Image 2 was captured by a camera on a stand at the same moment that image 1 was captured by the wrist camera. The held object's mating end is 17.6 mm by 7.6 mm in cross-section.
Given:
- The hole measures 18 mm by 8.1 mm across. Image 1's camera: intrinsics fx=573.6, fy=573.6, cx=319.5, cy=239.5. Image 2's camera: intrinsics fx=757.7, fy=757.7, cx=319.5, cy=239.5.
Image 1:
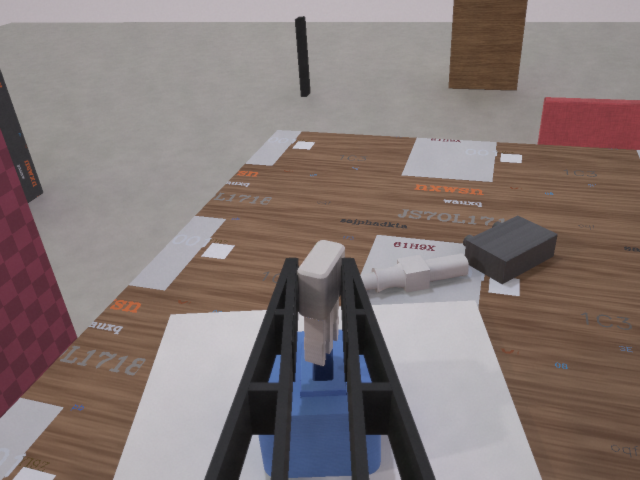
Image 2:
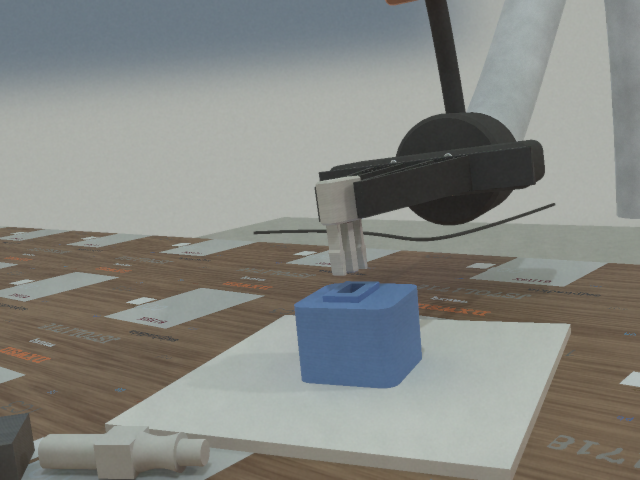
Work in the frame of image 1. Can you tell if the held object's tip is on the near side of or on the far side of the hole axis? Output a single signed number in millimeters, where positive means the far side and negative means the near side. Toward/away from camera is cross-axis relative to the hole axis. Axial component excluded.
-0.2

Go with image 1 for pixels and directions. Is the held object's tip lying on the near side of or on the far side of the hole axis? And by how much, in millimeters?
near side, 0.2 mm

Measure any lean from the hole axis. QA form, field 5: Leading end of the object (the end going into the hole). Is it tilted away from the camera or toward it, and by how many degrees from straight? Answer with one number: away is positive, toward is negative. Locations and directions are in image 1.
2°

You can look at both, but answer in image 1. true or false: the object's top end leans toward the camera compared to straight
true

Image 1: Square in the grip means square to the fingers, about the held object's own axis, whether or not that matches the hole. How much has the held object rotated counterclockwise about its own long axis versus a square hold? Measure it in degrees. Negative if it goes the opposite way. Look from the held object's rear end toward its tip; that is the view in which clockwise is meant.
-21

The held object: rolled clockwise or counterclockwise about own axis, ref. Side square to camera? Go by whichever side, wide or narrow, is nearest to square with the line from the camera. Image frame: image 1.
clockwise

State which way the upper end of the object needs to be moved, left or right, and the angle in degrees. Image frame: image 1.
Left, 3 degrees

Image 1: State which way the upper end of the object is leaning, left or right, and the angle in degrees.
Right, 3 degrees

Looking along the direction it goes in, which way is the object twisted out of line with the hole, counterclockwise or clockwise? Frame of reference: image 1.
It's twisted 21° clockwise out of line.
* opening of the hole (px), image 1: (322, 363)
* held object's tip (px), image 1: (321, 349)
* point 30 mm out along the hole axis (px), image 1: (318, 302)
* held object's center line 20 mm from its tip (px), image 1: (321, 308)
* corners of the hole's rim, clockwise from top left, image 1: (312, 348), (332, 347), (333, 380), (312, 381)
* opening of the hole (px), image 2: (351, 288)
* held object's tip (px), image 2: (350, 271)
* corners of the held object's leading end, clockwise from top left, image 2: (332, 275), (356, 268), (367, 268), (344, 275)
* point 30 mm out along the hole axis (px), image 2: (345, 223)
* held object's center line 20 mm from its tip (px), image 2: (344, 228)
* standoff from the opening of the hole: 7.6 mm
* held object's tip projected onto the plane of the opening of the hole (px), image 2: (351, 287)
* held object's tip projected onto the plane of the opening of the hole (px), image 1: (322, 364)

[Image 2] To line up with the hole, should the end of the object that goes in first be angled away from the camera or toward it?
away

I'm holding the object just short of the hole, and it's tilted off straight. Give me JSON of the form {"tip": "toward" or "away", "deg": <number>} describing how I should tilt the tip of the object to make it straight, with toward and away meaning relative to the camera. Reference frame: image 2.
{"tip": "away", "deg": 3}
